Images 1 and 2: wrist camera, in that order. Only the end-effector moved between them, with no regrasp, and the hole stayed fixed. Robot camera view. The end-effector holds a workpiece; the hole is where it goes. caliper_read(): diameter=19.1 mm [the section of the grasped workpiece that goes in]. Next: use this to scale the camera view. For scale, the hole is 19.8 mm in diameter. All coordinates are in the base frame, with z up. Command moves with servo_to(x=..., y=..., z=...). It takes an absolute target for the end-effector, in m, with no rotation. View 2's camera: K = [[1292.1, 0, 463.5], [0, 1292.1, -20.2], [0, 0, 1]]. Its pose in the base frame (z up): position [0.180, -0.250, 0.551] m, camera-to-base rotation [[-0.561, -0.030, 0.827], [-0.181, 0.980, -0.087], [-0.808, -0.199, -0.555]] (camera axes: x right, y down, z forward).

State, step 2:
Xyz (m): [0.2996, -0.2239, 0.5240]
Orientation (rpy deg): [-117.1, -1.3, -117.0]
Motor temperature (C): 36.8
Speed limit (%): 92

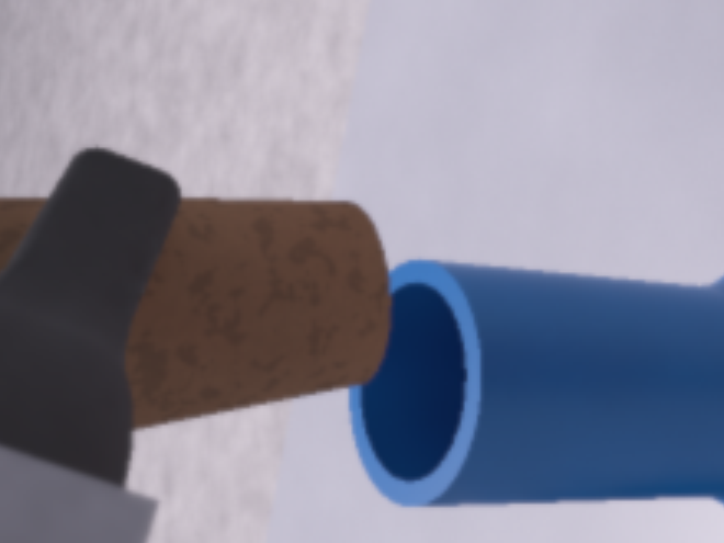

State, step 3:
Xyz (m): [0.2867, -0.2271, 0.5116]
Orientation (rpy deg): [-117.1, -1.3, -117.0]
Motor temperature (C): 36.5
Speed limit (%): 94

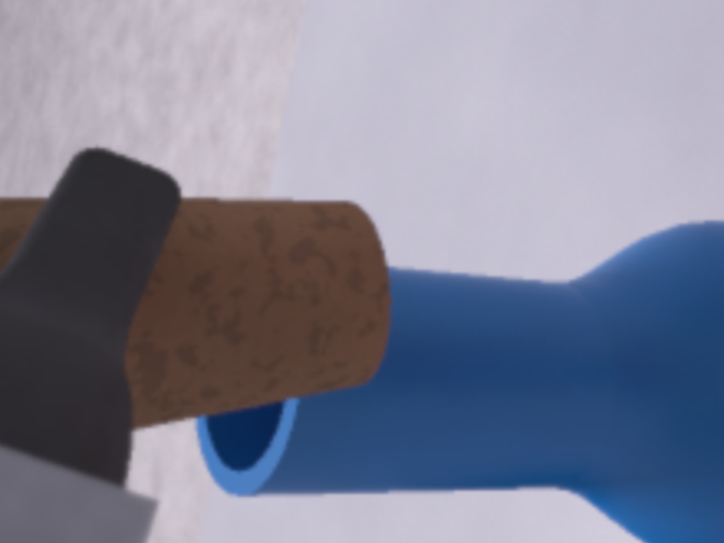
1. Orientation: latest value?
[-117.1, -1.3, -117.0]
